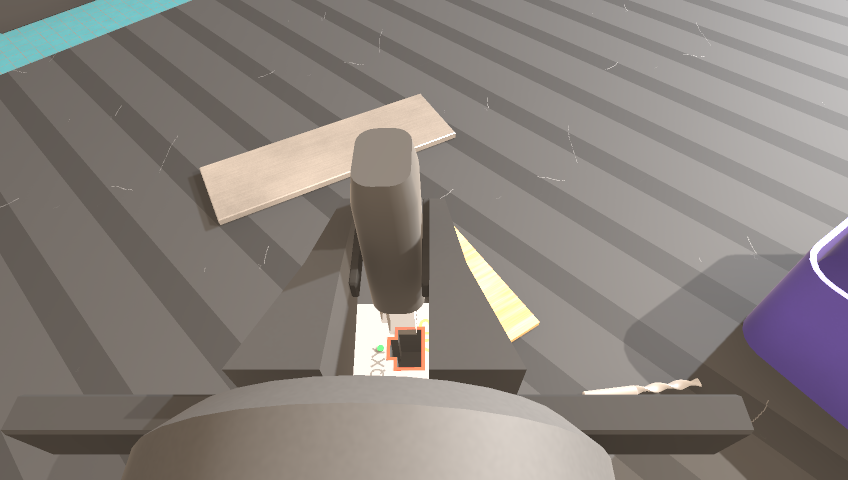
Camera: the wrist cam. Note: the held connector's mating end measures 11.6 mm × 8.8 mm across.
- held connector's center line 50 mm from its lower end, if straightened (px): (387, 173)
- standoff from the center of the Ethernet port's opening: 23.0 mm
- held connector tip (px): (404, 314)
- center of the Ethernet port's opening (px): (409, 348)
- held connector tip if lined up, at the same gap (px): (404, 308)
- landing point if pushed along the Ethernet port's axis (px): (408, 354)
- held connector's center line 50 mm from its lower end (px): (384, 173)
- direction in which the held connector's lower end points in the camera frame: [0.03, 0.63, 0.78]
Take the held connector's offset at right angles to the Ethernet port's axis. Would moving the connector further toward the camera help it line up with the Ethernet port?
No
